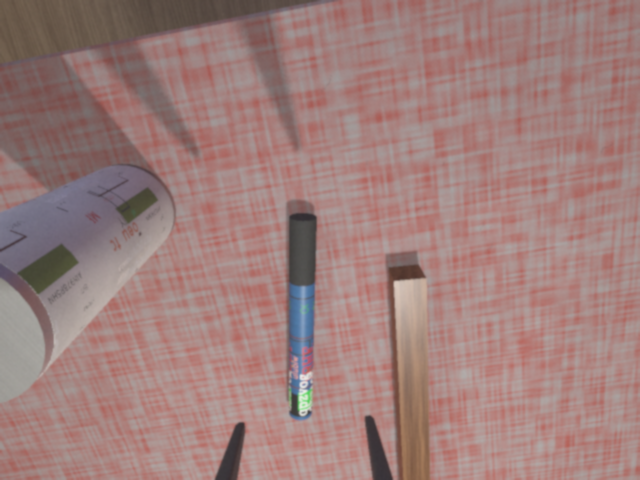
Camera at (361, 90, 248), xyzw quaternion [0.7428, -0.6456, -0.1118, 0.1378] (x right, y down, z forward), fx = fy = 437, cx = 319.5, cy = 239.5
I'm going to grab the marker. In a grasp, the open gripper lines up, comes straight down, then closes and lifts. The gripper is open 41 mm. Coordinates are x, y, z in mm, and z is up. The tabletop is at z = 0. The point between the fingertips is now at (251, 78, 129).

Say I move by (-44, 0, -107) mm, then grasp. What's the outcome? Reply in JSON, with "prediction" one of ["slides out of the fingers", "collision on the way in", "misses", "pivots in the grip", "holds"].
{"prediction": "misses"}
